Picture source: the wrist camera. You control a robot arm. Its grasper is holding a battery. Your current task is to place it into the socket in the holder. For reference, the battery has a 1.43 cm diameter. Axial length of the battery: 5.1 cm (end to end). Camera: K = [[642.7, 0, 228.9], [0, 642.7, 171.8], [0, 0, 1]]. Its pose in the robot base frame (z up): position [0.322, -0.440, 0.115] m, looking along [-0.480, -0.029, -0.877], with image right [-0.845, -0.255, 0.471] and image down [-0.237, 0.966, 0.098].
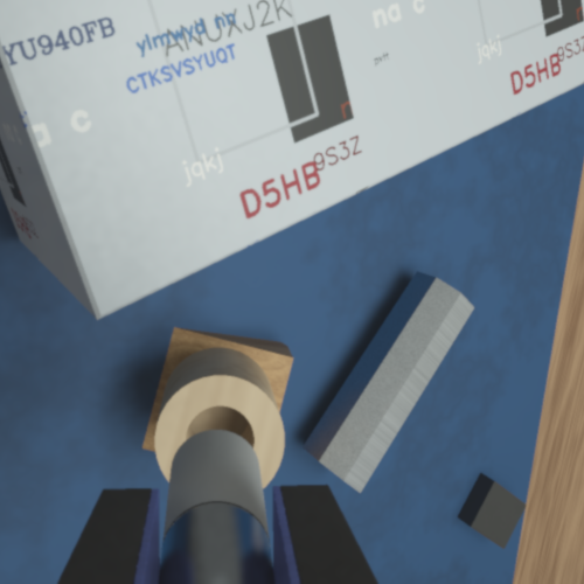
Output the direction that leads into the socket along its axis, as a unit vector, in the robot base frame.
[-0.46, 0.00, -0.89]
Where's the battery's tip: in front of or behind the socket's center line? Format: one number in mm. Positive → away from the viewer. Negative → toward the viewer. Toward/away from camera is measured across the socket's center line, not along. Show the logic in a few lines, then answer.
Tip at (215, 470), socket at (219, 440)
Gap along the axis ≈ 33.6 mm
Pushed straight in, it lands at (213, 400)
Its miss has a component of 40.4 px toward the viewer
Scale that way ≈ 4.74 px/mm
Offset = 40.4 / 4.74 = 8.5 mm
Answer: -8.5
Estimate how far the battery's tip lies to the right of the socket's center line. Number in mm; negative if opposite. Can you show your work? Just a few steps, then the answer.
Tip at (215, 470), socket at (219, 440)
Gap along the axis ≈ 33.6 mm
Pushed straight in, it lands at (213, 400)
Its miss has a component of 4.8 px to the left
Scale that way ≈ 4.71 px/mm
Offset = 4.8 / 4.71 = 1.0 mm
Answer: -1.0
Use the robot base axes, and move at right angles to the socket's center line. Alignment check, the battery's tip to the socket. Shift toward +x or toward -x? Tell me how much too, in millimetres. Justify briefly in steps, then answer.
Move to the right ≈ 1.0 mm, along [-0.85, -0.29, 0.44]
Move away from the viewer ≈ 8.5 mm, along [-0.26, 0.96, 0.13]
x: 1.0 × -0.85 + 8.5 × -0.26 = -3.1 mm
Answer: -x, 3.1 mm
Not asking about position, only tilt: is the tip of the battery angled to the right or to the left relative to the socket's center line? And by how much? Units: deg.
right, 1 degree
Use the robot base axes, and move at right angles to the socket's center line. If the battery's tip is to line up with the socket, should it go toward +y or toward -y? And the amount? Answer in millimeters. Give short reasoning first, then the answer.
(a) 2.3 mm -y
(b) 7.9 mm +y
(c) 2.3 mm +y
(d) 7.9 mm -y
Move to the right ≈ 1.0 mm, along [-0.85, -0.29, 0.44]
Move away from the viewer ≈ 8.5 mm, along [-0.26, 0.96, 0.13]
y: 1.0 × -0.29 + 8.5 × 0.96 = 7.9 mm
Answer: b
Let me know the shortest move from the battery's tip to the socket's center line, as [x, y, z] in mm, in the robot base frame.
[-3.1, 7.9, 1.6]
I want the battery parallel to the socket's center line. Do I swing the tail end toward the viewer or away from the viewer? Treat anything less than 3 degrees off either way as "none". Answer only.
toward
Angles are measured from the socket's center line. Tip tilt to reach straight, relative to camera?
8° away from the camera.
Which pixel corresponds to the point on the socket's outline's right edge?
(254, 439)
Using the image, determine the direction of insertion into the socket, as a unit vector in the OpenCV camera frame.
[-0.03, 0.02, 1.00]
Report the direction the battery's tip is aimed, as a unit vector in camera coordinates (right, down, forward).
[-0.03, -0.11, 0.99]
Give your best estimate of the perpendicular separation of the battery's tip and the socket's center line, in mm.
8.6 mm
